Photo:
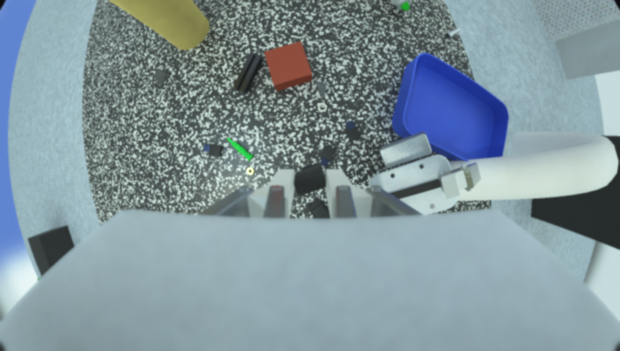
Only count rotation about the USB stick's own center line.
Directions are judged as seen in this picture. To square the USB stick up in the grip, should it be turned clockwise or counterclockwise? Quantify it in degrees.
20 deg clockwise
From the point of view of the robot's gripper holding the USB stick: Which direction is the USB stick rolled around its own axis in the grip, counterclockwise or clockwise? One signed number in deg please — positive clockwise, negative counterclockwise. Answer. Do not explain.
-20
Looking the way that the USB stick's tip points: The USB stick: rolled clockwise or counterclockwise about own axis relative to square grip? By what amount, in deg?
20 deg counterclockwise
